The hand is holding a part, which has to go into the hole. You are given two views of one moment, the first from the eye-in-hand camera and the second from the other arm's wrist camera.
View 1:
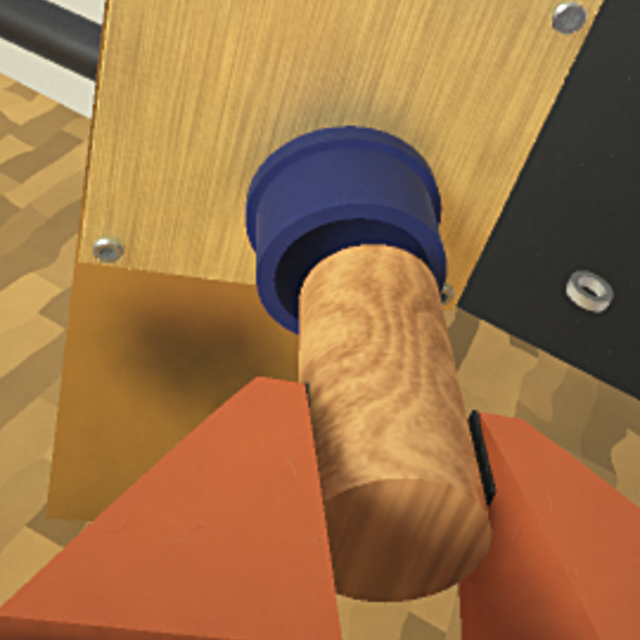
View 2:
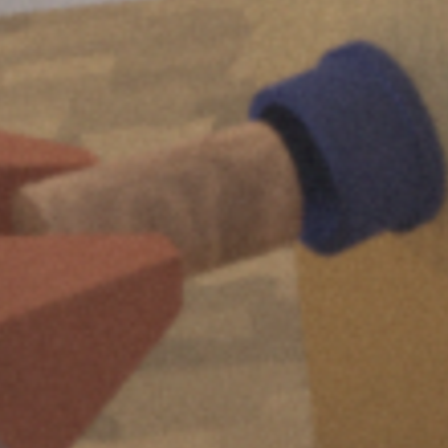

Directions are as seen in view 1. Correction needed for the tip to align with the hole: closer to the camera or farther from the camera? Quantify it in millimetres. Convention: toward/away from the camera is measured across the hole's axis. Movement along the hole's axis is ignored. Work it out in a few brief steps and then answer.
View 1: tip at [369, 301], hole at [352, 278]
View 2: tip at [270, 184], hole at [296, 172]
Let g be the gap along the axis, d the offset away from view 1's camera, and s the offset to the right in view 1
s ≈ 2.3 mm
In view 1 it looks 4.3 mm out along the axis: 0.7 g + 0.71 d - 0.01 s = 4.3
In view 2 it looks 0.0 mm across the axis (down is positive): 0.96 d + 0.28 s = 0.0
Solving: g = 6.9 mm, d = -0.7 mm
Answer: 0.7 mm farther

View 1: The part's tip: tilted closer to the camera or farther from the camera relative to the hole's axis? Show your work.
If it were straight, the part would be seen about 46° from end-on
It's seen about 40° from end-on
Its back end leans 46 - 40 = 6° closer to the camera, so its tip points farther from the camera
Answer: Farther

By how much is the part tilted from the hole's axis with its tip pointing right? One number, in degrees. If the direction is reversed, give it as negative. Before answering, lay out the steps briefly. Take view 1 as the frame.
Tip at [369, 301]
30 mm back along its center line: [384, 439]
If it were straight, that would be at [393, 453]
The difference has a component of 7.2 px left
At about 7.07 px/mm, that's 7.2 / 7.07 = 1.0 mm
Its back end leans asin(1.0 / 30) = 2° that way, so its tip points right
Answer: 2

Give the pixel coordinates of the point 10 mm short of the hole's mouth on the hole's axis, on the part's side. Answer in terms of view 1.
[358, 319]

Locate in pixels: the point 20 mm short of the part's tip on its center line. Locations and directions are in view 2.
[172, 213]

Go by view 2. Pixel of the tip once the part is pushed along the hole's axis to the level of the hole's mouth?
[301, 170]

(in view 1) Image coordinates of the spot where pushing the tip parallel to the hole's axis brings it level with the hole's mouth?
[365, 273]

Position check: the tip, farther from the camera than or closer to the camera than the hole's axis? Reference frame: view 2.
Closer

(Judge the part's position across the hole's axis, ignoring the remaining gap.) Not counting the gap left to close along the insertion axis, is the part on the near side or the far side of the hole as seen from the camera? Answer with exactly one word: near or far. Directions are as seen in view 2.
near

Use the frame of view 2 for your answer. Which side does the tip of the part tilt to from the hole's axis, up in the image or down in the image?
Down
